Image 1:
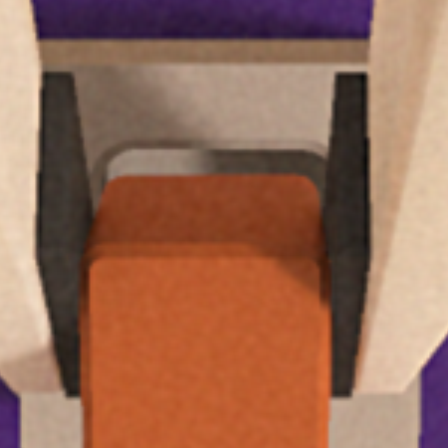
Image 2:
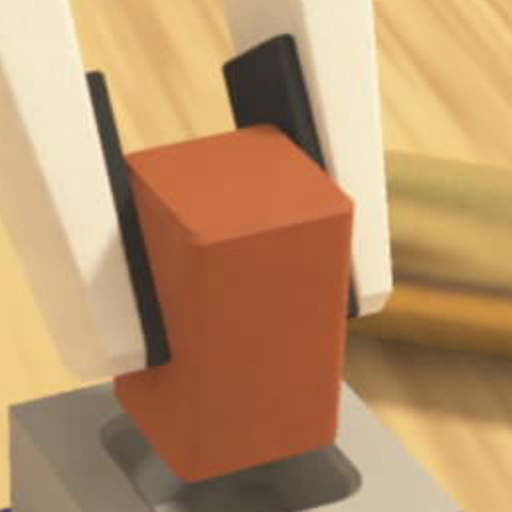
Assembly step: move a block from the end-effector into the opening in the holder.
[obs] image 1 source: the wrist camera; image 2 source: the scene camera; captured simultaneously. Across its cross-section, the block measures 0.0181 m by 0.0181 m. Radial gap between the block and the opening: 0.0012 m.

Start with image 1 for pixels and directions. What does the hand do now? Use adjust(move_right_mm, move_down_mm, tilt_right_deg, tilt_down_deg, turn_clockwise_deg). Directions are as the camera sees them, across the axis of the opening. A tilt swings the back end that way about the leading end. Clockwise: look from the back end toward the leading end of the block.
adjust(0.7, 0.2, 0, 0, 0)
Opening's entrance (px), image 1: (219, 268)
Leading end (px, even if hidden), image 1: (210, 278)
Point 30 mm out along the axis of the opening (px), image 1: (215, 357)
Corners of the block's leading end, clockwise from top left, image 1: (112, 183), (308, 183), (306, 371), (115, 371)
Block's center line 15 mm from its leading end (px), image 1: (208, 322)
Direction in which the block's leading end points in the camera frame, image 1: [0.00, -0.28, 0.96]
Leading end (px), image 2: (223, 420)
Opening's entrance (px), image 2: (228, 456)
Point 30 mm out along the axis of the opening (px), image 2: (239, 206)
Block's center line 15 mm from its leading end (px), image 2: (228, 297)
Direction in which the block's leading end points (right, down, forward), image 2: [0.00, 0.83, 0.56]
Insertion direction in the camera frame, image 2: [0.00, 0.83, 0.56]
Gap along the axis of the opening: 4.7 mm
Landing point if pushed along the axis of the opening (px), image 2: (221, 457)
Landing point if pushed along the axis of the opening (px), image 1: (211, 266)
